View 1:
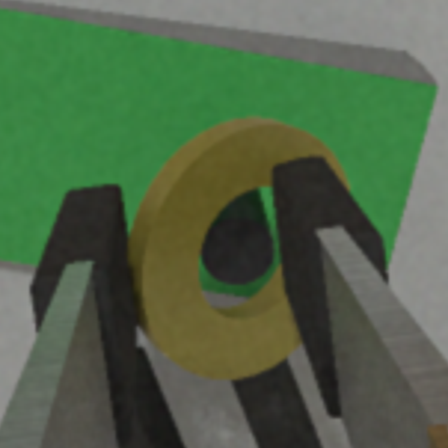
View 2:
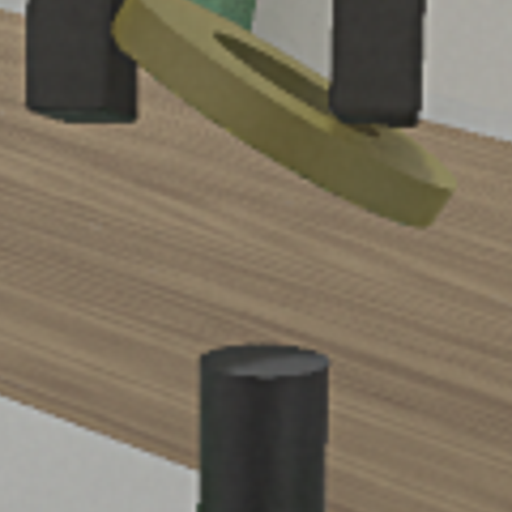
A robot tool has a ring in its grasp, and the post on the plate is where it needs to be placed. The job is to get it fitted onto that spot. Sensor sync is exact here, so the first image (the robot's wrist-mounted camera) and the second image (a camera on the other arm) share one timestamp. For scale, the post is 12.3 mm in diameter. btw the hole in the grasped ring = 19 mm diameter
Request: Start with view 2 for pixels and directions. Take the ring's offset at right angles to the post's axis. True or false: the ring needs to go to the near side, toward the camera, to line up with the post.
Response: True

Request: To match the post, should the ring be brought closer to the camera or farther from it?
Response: Closer

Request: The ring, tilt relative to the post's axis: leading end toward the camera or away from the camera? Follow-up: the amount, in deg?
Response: 2° away

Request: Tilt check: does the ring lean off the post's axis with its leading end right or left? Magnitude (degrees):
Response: 31° left

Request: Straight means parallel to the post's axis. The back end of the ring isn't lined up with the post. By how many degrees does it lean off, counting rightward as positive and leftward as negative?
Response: +31°

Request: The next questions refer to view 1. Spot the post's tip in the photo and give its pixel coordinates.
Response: [237, 251]

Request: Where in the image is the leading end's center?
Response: [235, 243]

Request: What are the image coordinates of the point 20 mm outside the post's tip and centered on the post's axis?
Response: [250, 316]

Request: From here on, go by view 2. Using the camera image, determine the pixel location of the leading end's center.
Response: [271, 124]

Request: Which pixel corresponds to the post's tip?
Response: [263, 359]

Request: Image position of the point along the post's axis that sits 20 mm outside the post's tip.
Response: [267, 146]

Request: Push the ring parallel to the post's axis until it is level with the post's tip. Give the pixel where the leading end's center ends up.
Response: [267, 329]

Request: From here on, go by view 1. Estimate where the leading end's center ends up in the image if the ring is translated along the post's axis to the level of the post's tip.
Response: [224, 184]
